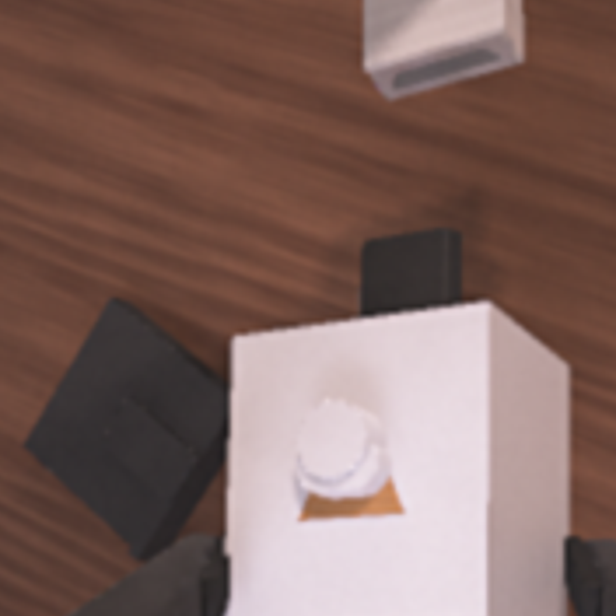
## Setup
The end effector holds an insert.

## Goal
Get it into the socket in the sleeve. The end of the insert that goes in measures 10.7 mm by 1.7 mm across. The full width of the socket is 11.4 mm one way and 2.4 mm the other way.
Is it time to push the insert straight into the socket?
No. Tilt the insert's rear end 9° toward the camera, pivoting on its leading end. Move the insert 3.6 mm right and 1.6 mm toward the camera. Then slide it straight in.
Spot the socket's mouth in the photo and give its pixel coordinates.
[443, 67]
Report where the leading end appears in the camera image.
[407, 236]
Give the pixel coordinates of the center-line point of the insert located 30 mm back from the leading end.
[402, 550]
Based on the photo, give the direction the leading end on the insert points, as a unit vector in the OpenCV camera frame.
[0.02, -0.99, 0.14]
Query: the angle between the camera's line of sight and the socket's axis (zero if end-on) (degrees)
53°
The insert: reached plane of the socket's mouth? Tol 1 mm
no
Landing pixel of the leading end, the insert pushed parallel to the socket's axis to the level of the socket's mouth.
[406, 79]
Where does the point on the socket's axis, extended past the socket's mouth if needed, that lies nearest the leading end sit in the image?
[446, 226]
